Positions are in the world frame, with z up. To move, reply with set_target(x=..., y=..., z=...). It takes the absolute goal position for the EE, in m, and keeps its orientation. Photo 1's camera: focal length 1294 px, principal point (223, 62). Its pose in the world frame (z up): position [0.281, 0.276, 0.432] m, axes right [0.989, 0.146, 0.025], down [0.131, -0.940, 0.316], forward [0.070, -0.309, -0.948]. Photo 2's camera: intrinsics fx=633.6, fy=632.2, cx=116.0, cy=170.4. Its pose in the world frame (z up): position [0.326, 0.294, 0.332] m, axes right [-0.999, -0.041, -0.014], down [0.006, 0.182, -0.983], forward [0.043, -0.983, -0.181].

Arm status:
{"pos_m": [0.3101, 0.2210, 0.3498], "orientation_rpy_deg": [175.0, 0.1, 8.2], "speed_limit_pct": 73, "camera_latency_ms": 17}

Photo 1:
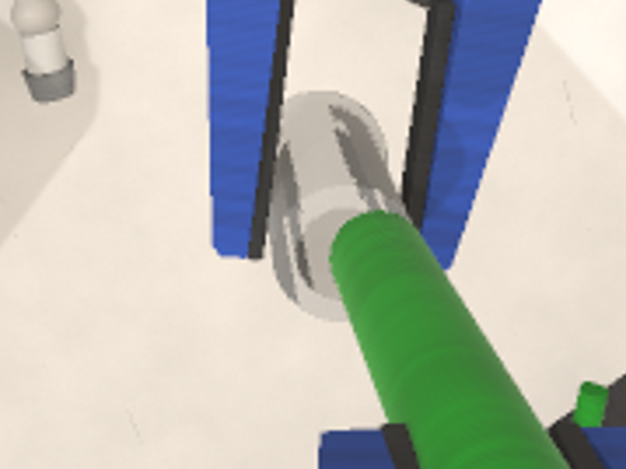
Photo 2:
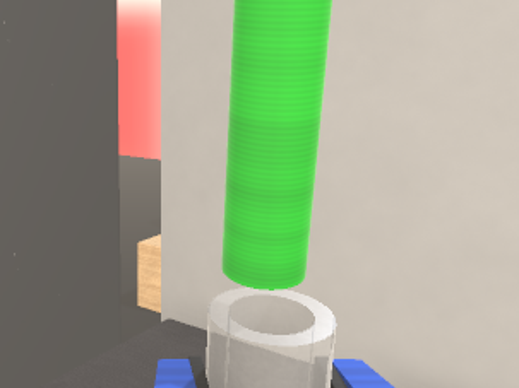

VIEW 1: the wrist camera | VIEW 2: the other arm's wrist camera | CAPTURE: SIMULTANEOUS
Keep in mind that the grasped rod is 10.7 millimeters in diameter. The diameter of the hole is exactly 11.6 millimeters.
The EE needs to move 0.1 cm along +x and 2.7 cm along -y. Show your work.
Now at [0.3101, 0.2210, 0.3498]
Move by [0.0010, -0.0270, 0.0000]
x: 0.3101 + 0.0010 = 0.3111
y: 0.2210 - 0.0270 = 0.1940
z: 0.3498 + 0.0000 = 0.3498
Final answer: set_target(x=0.3111, y=0.1940, z=0.3498)
